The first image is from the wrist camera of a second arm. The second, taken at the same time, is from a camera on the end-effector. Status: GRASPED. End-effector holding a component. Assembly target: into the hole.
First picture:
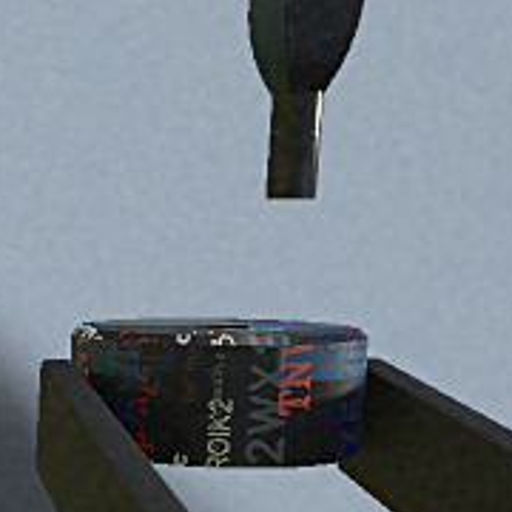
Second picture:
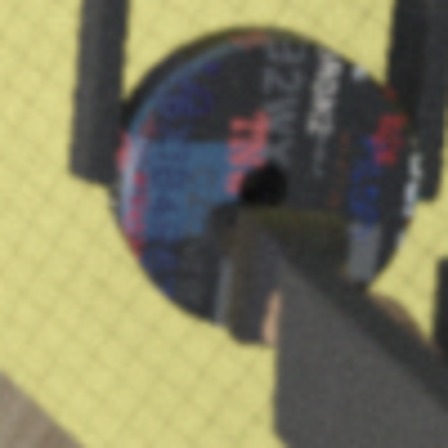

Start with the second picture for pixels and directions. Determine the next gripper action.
Swing the component's back end 2° down in the image, pivoting on its tip. Move the component 0.0081 m right. Then slide it straight in.
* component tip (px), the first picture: [290, 199]
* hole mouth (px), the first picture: [224, 326]
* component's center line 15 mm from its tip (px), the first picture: [298, 81]
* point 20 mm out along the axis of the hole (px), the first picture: [232, 174]
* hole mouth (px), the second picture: [264, 189]
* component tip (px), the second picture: [229, 224]
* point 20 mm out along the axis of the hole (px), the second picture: [305, 231]
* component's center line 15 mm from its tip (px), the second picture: [261, 255]
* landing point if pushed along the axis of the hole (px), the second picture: [200, 190]
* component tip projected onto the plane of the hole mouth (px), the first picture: [282, 325]
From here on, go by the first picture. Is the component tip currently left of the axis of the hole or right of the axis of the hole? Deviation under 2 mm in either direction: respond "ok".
right
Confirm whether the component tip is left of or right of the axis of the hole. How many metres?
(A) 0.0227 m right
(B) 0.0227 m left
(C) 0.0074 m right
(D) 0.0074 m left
C
